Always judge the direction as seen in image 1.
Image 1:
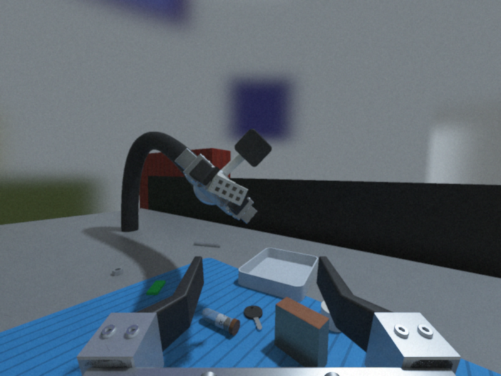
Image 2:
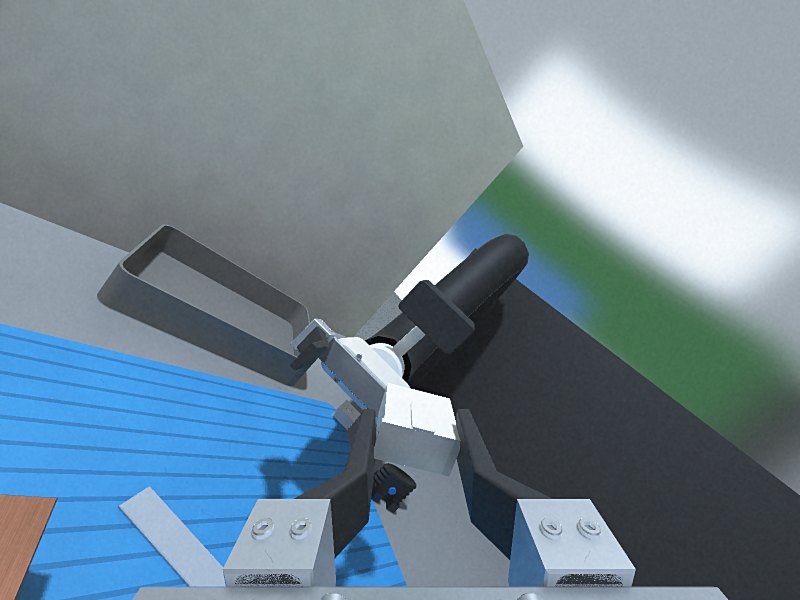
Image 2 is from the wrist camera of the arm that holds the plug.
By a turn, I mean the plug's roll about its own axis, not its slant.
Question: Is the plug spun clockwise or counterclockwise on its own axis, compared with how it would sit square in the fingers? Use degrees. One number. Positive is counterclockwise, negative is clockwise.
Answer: +16
